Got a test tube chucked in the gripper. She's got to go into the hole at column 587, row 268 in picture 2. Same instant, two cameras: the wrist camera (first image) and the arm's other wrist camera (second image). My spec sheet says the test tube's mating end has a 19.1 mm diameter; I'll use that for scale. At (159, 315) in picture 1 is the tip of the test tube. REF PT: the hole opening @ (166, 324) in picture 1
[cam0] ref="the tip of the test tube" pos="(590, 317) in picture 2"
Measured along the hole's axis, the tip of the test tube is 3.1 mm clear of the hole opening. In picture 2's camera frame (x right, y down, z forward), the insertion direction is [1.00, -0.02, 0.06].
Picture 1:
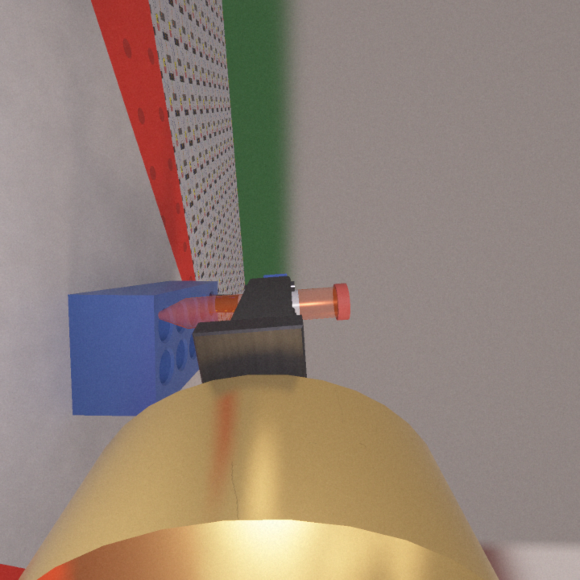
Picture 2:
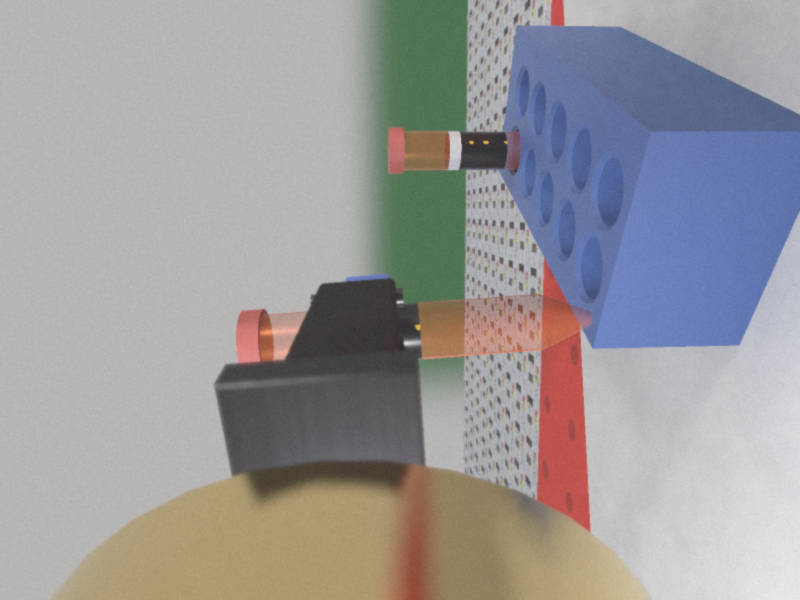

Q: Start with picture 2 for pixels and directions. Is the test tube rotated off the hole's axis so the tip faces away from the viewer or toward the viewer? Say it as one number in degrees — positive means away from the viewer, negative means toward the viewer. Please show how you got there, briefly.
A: If it were straight, the test tube would be seen about 68° from end-on
It's seen about 72° from end-on
Its rear end leans 72 - 68 = 4° away from the viewer, so its tip points toward the viewer
Final answer: -4
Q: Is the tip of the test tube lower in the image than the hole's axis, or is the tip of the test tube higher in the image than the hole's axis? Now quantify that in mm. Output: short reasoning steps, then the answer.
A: Tip at (590, 317), hole at (587, 268)
Gap along the axis ≈ 3.1 mm
Pushed straight in, it lands at (599, 317)
Its miss has a component of 49.7 px toward the bottom of the picture
Scale that way ≈ 2.89 px/mm
Offset = 49.7 / 2.89 = 17.2 mm
Final answer: 17.2 mm lower
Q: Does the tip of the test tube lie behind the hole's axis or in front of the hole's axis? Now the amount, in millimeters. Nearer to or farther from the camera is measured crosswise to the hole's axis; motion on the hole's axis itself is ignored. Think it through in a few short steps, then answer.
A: Picture 2: tip at (590, 317), hole at (587, 268)
Picture 1: tip at (159, 315), hole at (166, 324)
Let g be the gap along the axis, d the offset away from picture 2's camera, and s the offset downward in picture 2
s ≈ 17.2 mm
In picture 2 it looks -0.7 mm out along the axis: 0.93 g + 0.37 d - 0.02 s = -0.7
In picture 1 it looks -5.6 mm across the axis (down is positive): -0.71 d - 0.7 s = -5.6
Solving: g = 3.2 mm, d = -9.1 mm
Final answer: 9.1 mm in front
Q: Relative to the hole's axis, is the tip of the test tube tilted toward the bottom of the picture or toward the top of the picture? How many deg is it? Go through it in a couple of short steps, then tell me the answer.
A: Tip at (590, 317)
50 mm back along its center line: (442, 329)
If it were straight, that would be at (443, 320)
The difference has a component of 8.9 px toward the bottom of the picture
At about 2.98 px/mm, that's 8.9 / 2.98 = 3.0 mm
Its rear end leans asin(3.0 / 50) = 3° that way, so its tip points toward the top of the picture
Final answer: 3° up
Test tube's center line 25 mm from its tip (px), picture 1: (199, 312)
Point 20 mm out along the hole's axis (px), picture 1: (195, 324)
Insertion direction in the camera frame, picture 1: [-1.00, -0.01, 0.01]
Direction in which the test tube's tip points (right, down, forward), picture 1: [-1.00, 0.08, 0.00]
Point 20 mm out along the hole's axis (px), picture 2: (532, 269)
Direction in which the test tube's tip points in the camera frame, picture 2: [1.00, -0.08, 0.00]
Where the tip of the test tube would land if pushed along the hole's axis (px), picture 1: (154, 315)
